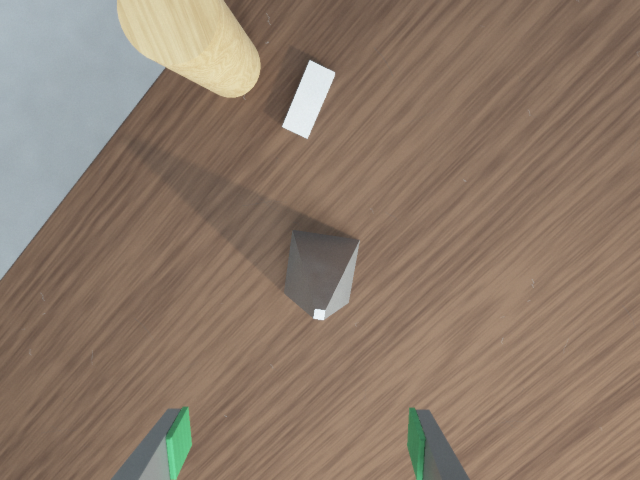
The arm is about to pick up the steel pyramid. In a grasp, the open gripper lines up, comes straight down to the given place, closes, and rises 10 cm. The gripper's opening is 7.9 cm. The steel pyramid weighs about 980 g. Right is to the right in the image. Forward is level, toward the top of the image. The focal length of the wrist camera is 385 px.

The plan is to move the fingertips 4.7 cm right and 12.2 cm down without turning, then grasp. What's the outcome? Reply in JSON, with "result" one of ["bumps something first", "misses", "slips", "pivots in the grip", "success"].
{"result": "bumps something first"}
